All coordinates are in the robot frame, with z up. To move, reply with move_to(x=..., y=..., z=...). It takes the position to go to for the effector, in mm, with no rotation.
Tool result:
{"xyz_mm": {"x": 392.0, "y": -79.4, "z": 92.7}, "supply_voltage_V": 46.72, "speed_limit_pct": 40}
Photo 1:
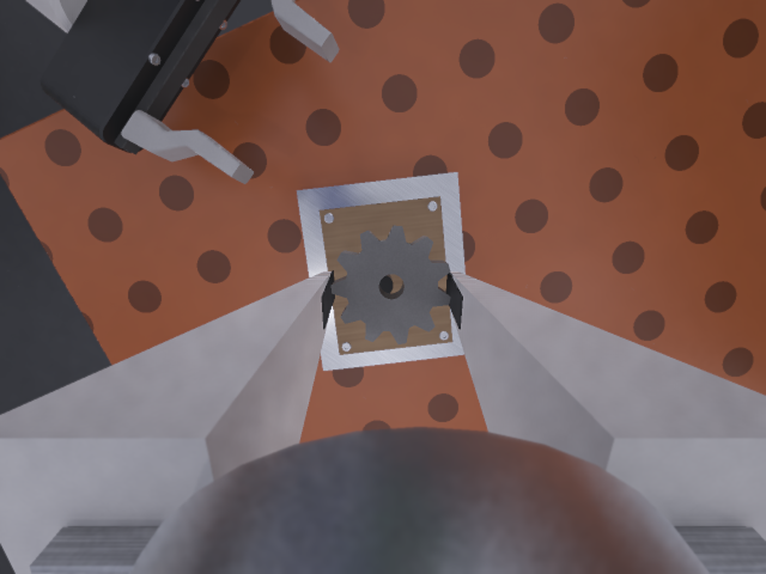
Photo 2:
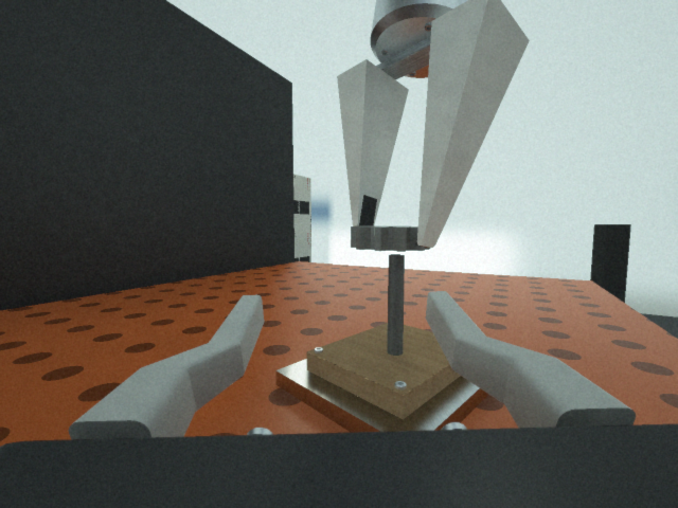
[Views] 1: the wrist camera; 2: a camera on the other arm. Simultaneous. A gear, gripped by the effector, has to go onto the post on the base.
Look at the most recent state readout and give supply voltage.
46.72 V
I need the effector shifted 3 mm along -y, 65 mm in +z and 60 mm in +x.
move_to(x=452.0, y=-82.4, z=157.7)
